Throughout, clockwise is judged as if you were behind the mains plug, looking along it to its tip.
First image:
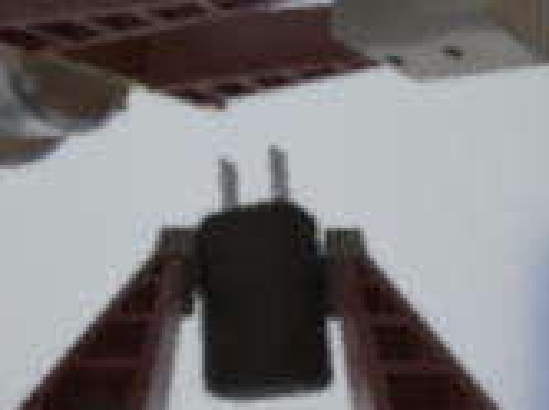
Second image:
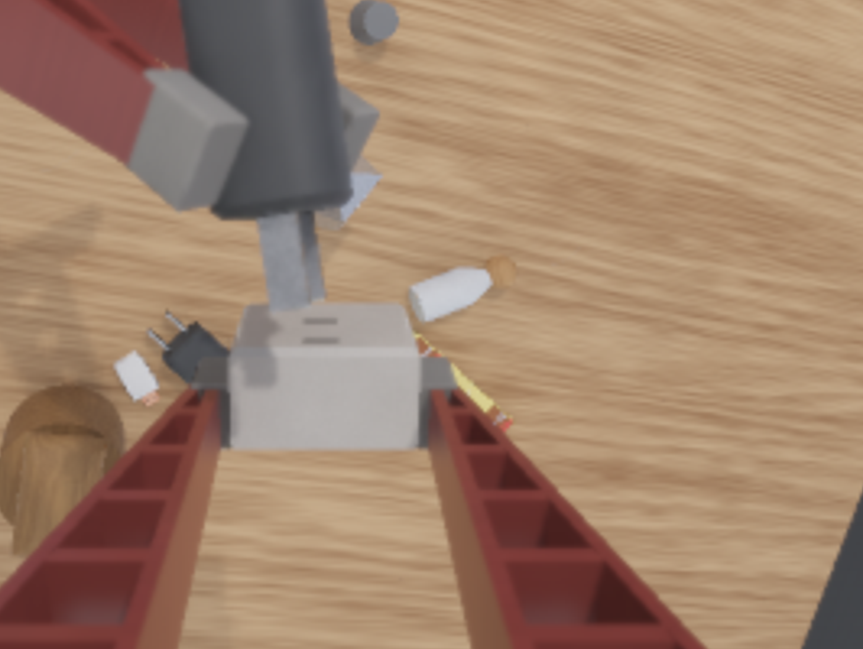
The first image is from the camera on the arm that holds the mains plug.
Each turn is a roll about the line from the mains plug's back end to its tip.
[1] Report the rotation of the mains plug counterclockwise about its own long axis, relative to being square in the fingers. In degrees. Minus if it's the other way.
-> 25
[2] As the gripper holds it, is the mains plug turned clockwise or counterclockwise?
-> counterclockwise
